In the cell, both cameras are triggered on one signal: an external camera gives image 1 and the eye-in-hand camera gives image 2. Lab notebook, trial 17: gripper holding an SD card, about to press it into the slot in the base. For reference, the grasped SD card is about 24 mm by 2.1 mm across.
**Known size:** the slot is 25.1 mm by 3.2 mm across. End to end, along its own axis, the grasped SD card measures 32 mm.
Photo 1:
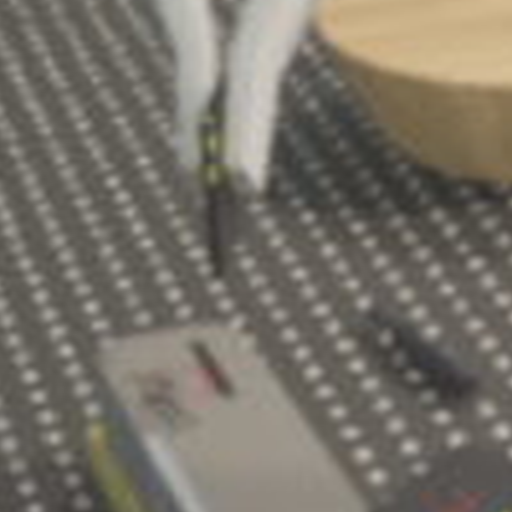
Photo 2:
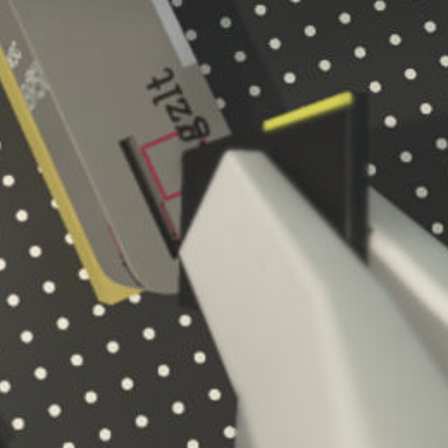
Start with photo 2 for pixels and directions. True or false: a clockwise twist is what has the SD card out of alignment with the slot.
True

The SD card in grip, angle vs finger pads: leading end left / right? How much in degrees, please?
0°

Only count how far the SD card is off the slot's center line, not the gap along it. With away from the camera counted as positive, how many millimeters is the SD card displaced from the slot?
-4.7 mm

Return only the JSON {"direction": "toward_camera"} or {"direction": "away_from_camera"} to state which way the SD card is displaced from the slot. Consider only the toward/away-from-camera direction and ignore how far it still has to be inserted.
{"direction": "toward_camera"}
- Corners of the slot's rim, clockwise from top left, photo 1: [184, 341], [200, 338], [239, 395], [222, 398]
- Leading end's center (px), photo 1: [228, 254]
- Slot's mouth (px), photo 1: [211, 368]
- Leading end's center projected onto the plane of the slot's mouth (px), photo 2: [133, 232]
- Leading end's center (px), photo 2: [186, 228]
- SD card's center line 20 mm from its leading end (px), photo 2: [273, 222]
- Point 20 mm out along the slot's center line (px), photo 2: [209, 185]

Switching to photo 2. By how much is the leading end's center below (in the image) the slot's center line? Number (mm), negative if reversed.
6.2
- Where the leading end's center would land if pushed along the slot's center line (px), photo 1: [235, 351]
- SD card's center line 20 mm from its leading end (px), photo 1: [219, 155]

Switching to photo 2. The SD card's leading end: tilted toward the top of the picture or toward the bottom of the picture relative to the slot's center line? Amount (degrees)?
0°
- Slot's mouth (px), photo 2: [152, 197]
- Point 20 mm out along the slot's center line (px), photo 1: [203, 270]

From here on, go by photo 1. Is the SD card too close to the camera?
No.

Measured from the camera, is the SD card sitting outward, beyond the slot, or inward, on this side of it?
Outward
